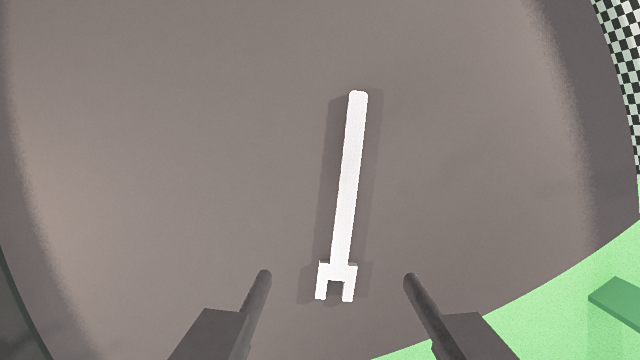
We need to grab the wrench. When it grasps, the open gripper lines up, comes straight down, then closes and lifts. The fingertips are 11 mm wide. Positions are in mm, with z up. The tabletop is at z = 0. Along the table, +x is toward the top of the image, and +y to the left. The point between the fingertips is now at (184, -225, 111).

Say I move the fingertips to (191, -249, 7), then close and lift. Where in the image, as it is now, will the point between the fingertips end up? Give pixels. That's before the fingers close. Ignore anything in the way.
(361, 223)

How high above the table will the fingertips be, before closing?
7 mm

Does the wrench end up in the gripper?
No
